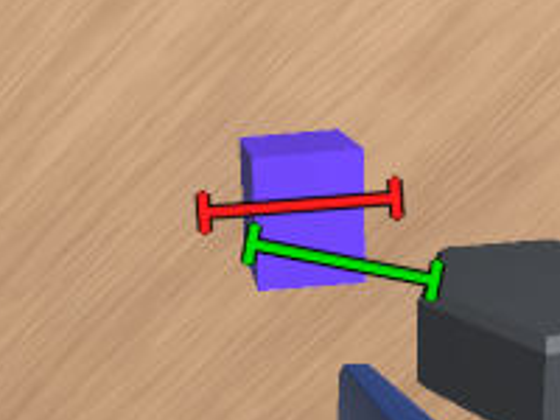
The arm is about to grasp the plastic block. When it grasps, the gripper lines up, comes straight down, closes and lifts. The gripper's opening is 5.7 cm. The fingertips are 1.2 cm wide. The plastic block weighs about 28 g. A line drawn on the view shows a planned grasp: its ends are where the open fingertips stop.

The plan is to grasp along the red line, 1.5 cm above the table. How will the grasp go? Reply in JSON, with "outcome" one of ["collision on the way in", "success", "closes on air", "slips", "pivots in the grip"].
{"outcome": "success"}
